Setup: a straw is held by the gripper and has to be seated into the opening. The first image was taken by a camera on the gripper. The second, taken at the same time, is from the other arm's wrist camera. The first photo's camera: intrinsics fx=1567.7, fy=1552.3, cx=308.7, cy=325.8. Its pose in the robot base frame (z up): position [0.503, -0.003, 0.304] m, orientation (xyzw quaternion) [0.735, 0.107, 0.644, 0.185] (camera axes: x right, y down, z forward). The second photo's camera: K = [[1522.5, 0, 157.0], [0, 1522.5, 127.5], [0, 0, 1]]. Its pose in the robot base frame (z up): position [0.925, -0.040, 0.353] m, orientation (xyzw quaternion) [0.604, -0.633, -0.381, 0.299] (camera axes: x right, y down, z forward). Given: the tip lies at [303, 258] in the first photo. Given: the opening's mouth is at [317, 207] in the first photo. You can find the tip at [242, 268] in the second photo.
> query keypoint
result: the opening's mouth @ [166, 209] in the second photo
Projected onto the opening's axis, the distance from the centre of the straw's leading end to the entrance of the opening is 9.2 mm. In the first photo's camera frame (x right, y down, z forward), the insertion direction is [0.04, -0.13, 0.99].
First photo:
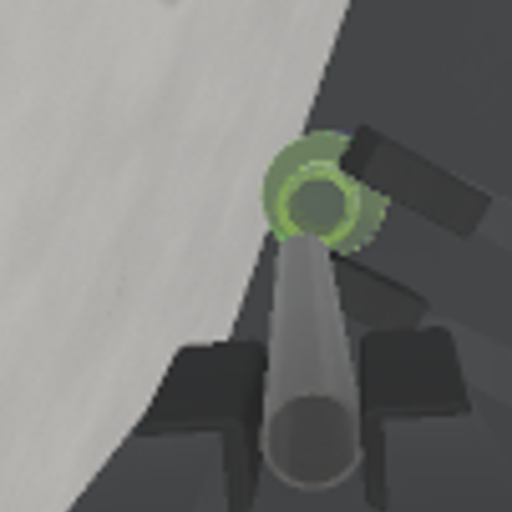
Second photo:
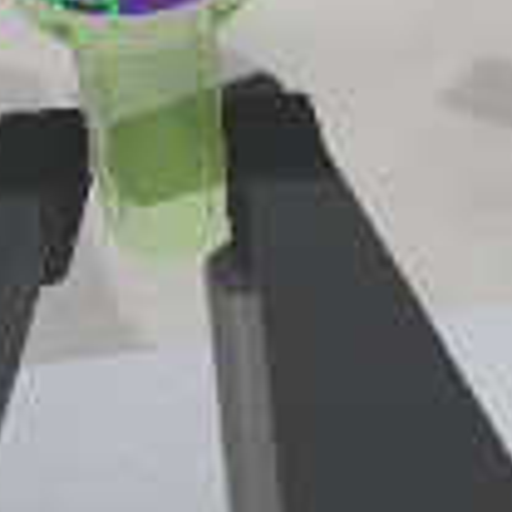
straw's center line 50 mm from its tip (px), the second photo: [257, 484]
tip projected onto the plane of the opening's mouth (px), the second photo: [239, 221]
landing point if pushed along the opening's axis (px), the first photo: [305, 253]
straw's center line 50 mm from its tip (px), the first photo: [305, 299]
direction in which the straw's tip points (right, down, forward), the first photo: [-0.01, -0.16, 0.99]
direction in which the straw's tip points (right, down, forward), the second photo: [-0.08, -0.68, -0.73]

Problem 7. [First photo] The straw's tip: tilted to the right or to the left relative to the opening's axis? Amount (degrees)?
left, 3°

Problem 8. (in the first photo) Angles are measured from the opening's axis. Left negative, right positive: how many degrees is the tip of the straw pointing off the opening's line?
-3°

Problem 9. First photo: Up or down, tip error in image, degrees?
Up 2°

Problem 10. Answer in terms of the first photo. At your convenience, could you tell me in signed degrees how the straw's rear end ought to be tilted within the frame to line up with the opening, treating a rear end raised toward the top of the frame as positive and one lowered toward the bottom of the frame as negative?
+2°
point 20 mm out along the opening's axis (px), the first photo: [313, 213]

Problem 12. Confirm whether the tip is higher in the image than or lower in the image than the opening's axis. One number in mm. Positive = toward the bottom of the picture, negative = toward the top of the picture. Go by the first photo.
8.2

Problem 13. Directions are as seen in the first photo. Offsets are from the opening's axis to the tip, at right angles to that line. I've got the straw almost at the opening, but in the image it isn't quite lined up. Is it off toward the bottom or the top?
bottom
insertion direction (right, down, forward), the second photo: [-0.08, -0.64, -0.77]
